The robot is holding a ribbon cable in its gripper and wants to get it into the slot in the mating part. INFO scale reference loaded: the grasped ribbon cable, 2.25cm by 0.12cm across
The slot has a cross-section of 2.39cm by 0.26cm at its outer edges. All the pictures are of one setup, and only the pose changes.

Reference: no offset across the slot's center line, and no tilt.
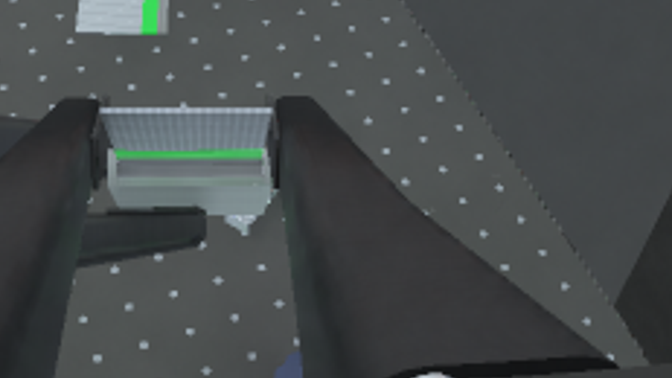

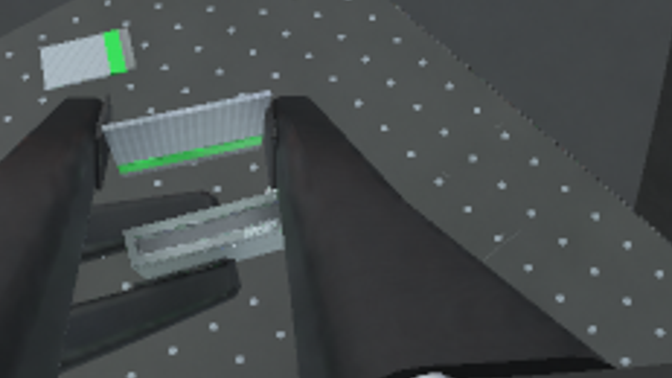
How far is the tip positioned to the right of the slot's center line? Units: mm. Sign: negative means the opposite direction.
-3.0

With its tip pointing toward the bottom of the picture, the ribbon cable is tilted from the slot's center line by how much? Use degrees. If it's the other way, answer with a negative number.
0

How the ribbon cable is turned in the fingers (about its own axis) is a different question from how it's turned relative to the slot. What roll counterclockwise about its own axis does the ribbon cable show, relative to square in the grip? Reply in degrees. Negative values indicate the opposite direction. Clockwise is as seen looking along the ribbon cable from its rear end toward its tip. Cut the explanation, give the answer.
12
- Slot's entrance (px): (210, 227)

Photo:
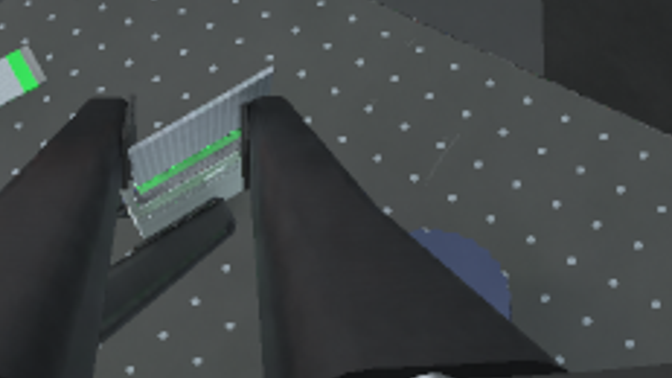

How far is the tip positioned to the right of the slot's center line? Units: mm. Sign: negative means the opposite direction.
0.1

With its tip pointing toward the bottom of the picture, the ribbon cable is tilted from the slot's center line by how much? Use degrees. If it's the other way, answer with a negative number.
0

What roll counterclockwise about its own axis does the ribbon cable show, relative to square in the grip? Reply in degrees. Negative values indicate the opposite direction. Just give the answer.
31
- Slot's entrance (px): (200, 162)

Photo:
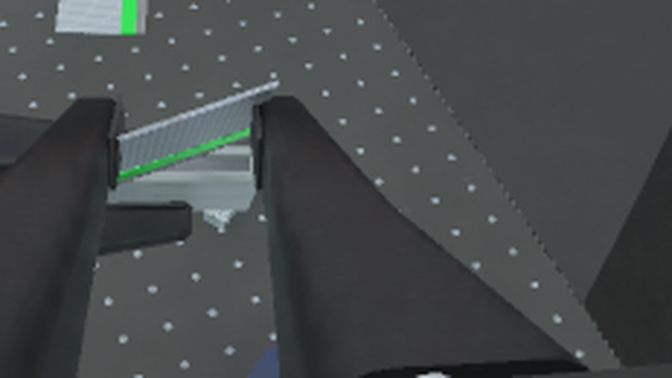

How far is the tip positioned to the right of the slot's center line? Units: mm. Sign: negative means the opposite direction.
-0.2

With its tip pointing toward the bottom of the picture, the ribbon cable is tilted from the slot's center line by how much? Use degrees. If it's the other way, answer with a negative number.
0

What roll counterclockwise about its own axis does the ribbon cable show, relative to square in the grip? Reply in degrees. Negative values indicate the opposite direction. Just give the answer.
21
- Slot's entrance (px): (180, 164)

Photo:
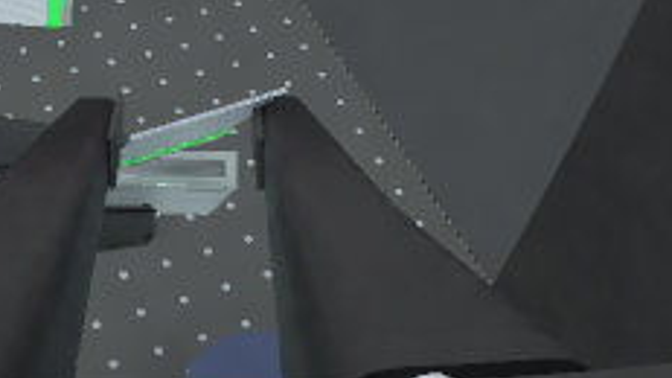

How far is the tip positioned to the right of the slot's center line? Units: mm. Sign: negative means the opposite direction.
-1.9

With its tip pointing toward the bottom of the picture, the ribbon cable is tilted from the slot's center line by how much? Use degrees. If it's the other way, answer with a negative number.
-1

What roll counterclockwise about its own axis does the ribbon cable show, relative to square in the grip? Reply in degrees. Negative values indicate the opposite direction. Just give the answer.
20
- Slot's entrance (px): (155, 167)

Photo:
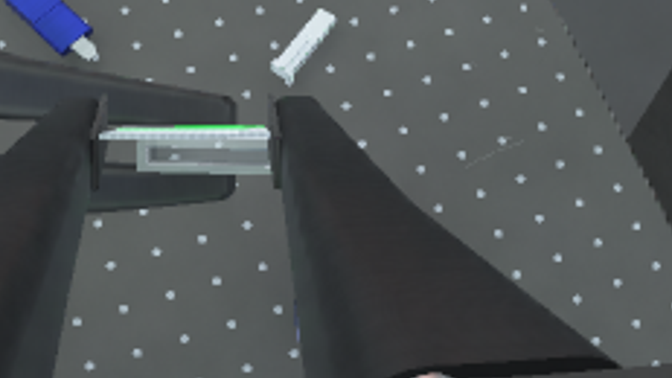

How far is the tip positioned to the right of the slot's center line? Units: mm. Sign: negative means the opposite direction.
-3.2

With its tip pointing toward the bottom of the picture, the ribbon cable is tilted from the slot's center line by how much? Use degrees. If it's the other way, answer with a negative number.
1

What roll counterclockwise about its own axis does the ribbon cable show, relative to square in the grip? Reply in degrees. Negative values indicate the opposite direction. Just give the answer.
0
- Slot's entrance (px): (216, 156)

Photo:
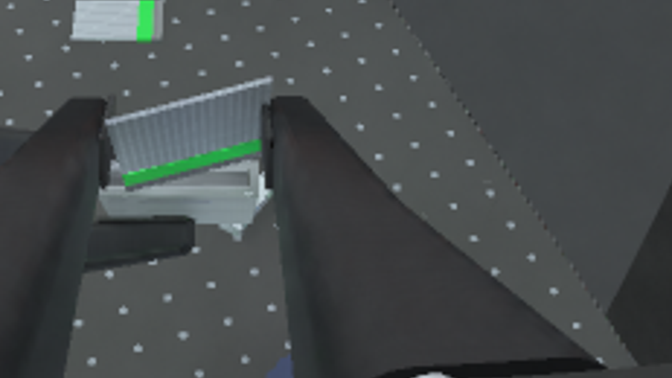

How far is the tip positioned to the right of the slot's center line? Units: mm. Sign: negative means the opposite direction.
3.0

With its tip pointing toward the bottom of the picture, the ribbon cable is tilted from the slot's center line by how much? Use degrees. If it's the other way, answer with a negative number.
5

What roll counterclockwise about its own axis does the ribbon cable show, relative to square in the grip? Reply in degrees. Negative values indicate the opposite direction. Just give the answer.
15
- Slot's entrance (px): (178, 179)

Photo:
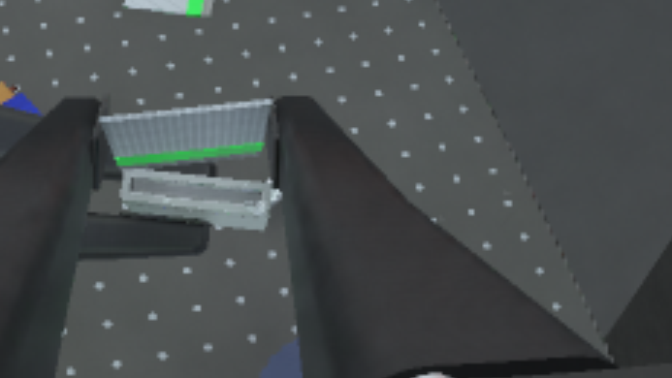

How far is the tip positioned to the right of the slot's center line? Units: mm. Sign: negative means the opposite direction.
-0.2

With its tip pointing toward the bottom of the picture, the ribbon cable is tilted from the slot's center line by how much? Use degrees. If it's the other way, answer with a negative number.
3

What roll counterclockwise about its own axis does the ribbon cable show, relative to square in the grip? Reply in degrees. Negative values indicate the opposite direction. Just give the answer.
6
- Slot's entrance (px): (196, 191)
